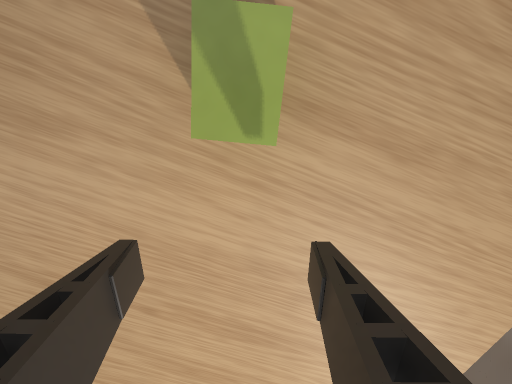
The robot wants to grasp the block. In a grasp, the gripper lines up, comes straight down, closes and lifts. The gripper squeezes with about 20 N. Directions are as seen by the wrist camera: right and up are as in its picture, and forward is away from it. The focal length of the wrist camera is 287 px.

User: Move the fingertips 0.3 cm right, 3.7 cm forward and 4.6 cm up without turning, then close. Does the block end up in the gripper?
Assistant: Yes
